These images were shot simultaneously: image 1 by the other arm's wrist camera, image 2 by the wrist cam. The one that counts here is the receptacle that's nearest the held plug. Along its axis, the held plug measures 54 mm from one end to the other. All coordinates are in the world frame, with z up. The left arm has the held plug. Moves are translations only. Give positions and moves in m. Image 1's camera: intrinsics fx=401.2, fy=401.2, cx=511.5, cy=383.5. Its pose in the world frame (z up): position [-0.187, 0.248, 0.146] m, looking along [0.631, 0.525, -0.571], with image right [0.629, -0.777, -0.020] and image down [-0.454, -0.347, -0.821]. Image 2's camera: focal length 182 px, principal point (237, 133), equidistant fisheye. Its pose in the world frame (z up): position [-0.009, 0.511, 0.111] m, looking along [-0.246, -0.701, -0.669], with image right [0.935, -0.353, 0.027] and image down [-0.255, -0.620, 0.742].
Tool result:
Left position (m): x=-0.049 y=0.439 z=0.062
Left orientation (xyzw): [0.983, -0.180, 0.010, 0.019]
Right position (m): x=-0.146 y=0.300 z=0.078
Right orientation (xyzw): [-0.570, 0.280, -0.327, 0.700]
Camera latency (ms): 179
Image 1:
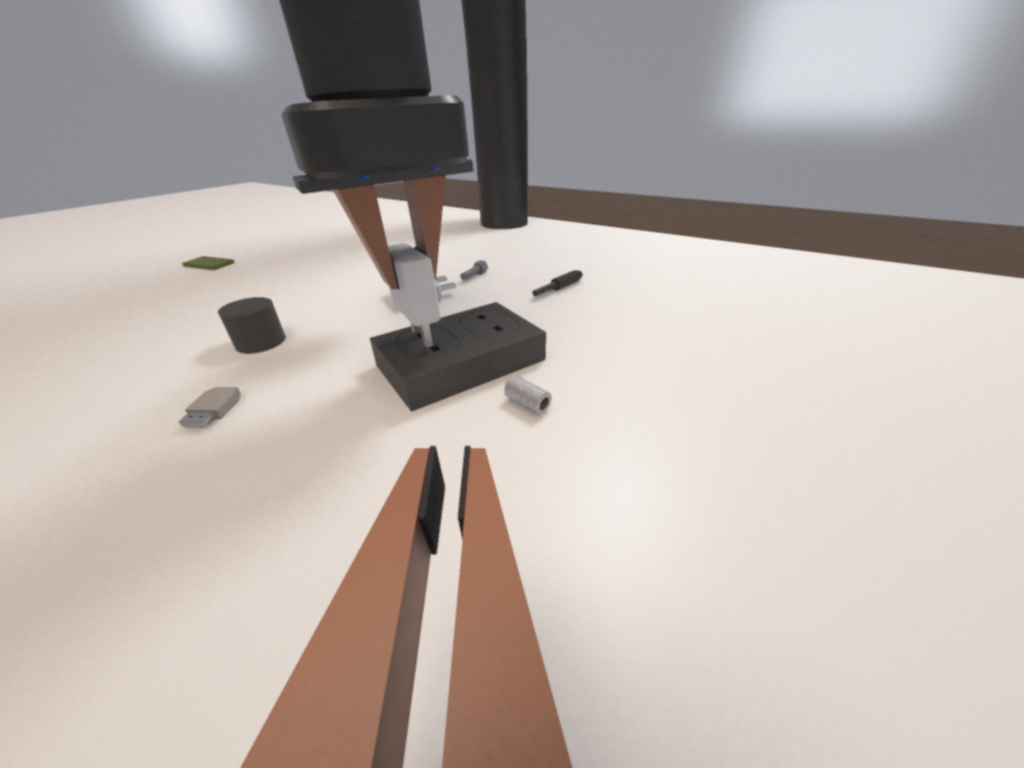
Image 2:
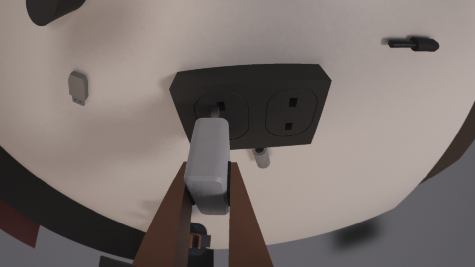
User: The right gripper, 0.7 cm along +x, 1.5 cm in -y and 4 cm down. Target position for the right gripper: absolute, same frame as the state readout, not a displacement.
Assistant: x=-0.139 y=0.285 z=0.038
